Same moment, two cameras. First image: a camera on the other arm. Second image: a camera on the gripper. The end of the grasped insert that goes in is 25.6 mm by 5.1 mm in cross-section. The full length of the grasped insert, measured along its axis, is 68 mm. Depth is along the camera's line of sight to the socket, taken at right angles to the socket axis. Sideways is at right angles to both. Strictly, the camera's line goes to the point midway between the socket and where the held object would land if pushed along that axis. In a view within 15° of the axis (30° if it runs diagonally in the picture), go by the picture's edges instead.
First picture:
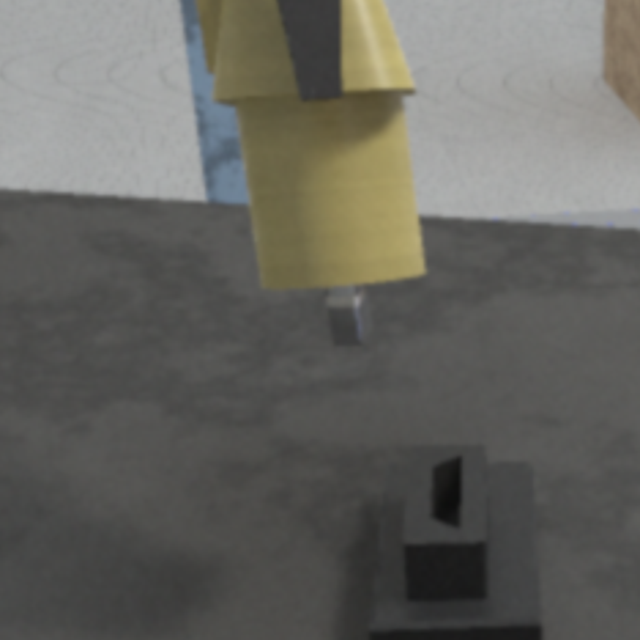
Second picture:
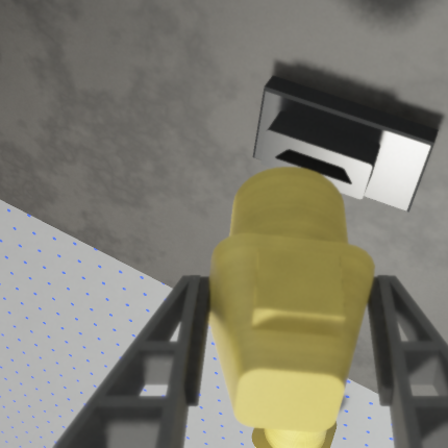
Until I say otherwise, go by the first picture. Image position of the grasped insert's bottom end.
[352, 338]
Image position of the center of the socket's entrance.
[446, 491]
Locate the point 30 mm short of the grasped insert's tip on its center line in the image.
[327, 156]
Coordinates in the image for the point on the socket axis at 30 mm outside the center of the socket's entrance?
[438, 340]
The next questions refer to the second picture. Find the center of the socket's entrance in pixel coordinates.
[314, 164]
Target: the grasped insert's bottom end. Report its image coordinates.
[288, 186]
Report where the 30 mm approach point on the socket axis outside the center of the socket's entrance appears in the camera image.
[282, 224]
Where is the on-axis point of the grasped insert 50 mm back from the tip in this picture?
[288, 328]
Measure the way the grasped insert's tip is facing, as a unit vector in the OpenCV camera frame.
[0.00, -0.57, 0.83]
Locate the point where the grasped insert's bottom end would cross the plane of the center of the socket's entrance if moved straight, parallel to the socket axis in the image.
[322, 128]
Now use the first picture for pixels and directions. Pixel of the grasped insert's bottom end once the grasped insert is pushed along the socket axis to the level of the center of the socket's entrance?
[365, 493]
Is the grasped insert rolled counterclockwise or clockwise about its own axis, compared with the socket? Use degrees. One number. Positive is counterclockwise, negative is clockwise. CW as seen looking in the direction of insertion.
2.1
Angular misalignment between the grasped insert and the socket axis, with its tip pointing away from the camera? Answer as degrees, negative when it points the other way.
-18.9
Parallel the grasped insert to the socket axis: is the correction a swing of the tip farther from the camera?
Yes
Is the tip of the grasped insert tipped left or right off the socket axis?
Right
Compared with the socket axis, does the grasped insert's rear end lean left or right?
Left
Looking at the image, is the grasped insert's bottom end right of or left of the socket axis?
Left
